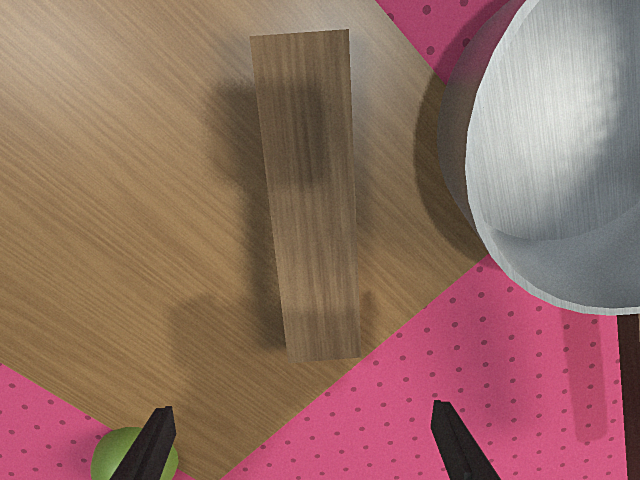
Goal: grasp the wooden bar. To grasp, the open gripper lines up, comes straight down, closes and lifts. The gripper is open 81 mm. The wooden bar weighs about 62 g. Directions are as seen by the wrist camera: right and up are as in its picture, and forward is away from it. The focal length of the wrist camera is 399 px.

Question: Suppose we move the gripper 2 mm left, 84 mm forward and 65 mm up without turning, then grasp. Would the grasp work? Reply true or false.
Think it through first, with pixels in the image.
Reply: Open fingertips: (229, 223) and (383, 222)
Their height above the table: 7 mm
Way in: clear.
The fingers overlap it by 7 mm from their tips.
Width at the pads: 43 mm
Once gripped, the pads press on it head-on.
Weight: about 62 g
Center of mass: (313, 217), 3 mm horizontally from the middle of where it's gripped
The pads can hold that.
Answer: true

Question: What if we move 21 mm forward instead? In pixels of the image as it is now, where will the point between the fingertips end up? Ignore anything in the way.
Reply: (307, 391)

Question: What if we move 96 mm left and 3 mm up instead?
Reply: (1, 406)
